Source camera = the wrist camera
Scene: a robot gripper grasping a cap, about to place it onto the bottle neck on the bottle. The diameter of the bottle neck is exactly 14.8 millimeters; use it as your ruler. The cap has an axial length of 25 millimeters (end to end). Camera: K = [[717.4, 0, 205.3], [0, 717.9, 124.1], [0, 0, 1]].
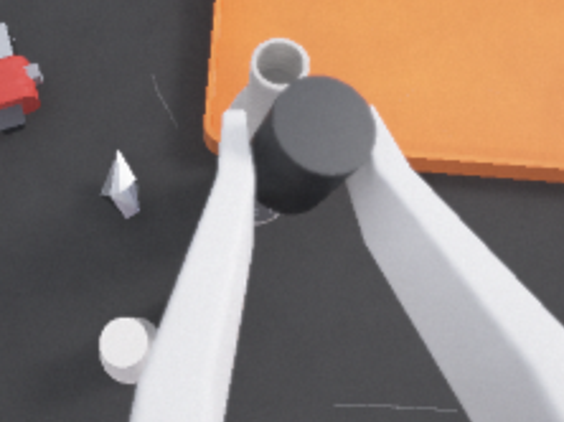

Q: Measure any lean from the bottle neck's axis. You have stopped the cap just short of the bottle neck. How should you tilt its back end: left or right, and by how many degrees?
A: Left, 10°
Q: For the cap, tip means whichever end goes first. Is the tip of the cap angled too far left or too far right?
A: Too far left
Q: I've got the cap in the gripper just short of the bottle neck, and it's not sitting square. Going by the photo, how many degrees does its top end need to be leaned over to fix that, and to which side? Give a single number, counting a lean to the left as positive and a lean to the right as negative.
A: 10°
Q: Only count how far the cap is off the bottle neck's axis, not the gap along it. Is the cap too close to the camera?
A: Yes.
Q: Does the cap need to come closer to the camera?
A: No.
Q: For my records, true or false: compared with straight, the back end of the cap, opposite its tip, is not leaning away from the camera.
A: False
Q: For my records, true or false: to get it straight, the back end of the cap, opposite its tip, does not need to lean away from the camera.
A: True
